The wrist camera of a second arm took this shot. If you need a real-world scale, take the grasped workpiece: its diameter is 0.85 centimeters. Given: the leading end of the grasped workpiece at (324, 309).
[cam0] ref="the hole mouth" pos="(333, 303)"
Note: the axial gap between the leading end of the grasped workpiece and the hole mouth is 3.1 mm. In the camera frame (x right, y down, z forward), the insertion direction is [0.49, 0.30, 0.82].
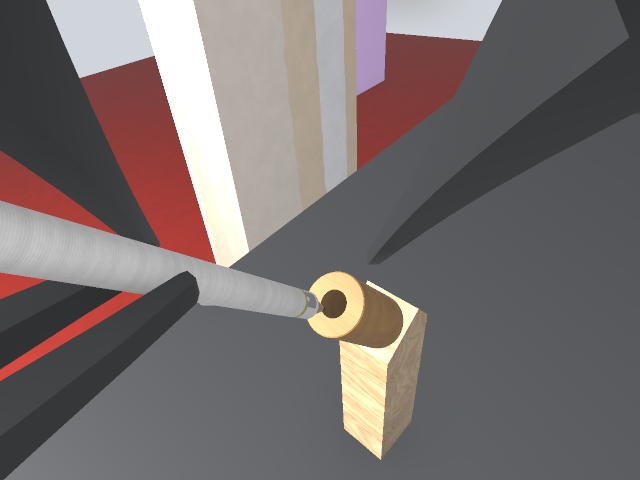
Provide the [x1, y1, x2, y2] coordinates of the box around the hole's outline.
[320, 289, 346, 318]
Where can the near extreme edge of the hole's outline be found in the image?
(345, 308)
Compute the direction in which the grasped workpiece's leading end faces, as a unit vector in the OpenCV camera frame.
[0.42, 0.23, 0.88]
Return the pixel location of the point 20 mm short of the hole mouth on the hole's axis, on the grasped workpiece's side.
(303, 292)
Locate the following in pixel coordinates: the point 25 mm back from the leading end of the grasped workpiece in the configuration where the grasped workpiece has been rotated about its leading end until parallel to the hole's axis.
(283, 294)
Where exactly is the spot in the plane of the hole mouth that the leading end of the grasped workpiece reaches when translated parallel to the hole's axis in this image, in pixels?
(328, 310)
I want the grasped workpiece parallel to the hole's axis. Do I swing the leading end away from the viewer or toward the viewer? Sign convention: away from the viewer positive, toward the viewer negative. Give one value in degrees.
-6
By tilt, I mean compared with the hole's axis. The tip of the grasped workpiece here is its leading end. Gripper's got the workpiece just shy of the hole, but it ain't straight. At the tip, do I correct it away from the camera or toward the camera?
Toward
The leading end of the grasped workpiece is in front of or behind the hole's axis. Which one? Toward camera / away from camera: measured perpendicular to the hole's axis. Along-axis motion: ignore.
behind
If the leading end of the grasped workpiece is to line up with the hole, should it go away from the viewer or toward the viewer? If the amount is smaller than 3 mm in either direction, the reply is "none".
none
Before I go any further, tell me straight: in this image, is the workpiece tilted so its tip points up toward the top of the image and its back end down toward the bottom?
Yes
